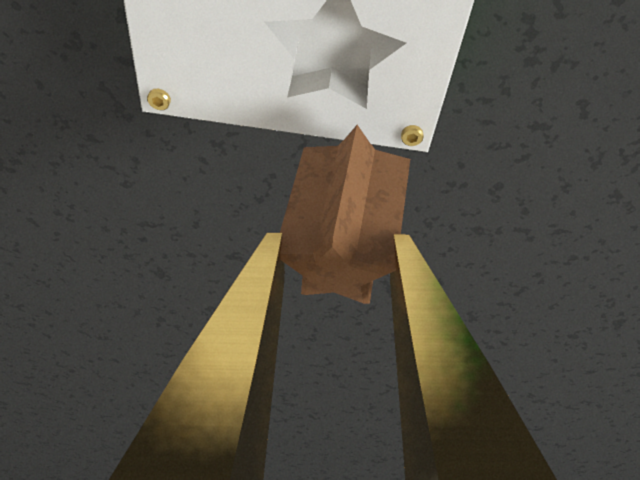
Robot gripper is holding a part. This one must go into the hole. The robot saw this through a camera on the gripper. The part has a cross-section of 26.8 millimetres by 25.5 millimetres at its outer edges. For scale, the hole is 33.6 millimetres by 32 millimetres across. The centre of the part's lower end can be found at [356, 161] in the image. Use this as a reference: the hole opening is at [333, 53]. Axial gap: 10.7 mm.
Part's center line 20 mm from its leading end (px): [344, 222]
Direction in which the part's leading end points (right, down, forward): [0.17, -0.80, 0.57]
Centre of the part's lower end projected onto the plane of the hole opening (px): [359, 136]
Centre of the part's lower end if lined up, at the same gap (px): [329, 78]
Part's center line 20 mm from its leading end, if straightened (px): [352, 217]
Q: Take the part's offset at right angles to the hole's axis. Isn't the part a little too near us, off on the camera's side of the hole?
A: No
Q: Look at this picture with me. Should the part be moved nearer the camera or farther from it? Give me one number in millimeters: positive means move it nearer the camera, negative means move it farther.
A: +23 mm
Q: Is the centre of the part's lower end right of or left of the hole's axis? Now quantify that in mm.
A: 9 mm right
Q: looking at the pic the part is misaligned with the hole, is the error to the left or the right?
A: to the right
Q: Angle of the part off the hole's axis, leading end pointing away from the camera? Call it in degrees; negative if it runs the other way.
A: -6
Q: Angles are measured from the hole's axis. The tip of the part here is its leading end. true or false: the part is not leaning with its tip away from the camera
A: true
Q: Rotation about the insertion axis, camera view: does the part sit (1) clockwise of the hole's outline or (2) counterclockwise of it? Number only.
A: 2
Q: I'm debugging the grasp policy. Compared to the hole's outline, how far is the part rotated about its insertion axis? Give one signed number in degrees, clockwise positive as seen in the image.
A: -7°
